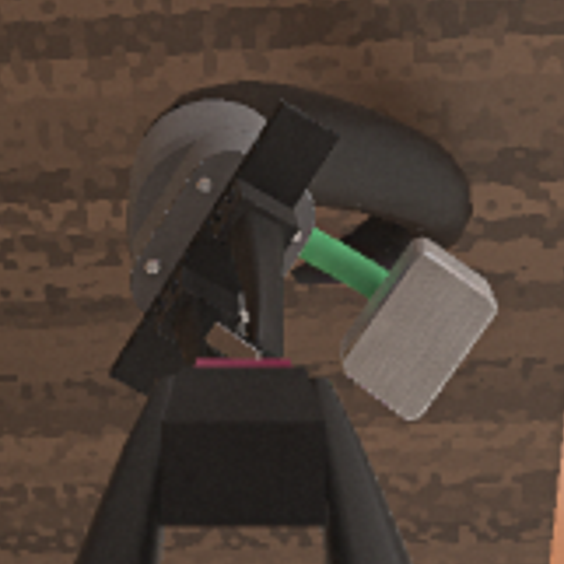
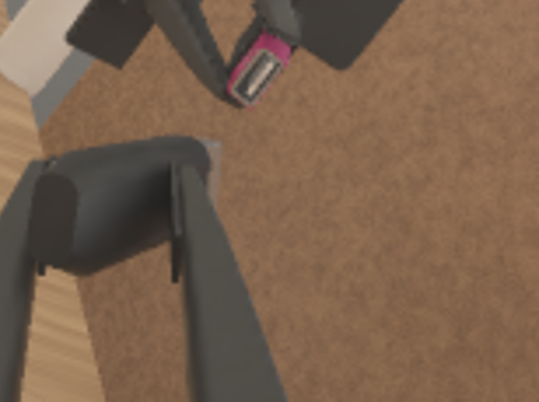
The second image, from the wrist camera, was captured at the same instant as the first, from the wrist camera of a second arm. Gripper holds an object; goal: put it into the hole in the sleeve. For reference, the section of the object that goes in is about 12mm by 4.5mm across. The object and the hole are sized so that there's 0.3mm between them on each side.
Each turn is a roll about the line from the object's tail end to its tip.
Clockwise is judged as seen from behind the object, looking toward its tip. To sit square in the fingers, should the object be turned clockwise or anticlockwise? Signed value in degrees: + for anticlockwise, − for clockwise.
7
